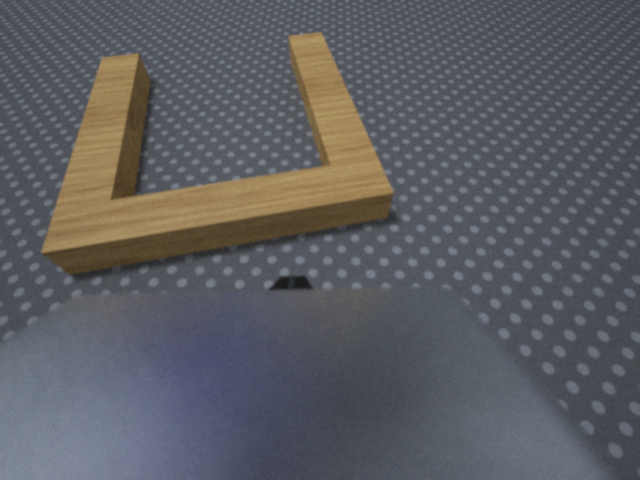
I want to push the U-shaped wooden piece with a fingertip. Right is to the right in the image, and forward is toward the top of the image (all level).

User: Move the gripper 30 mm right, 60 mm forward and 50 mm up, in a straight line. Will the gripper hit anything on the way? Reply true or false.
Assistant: false

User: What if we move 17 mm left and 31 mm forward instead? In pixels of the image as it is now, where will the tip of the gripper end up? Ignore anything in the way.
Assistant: (260, 225)

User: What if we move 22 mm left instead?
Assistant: (240, 284)

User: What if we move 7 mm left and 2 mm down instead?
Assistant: (277, 286)
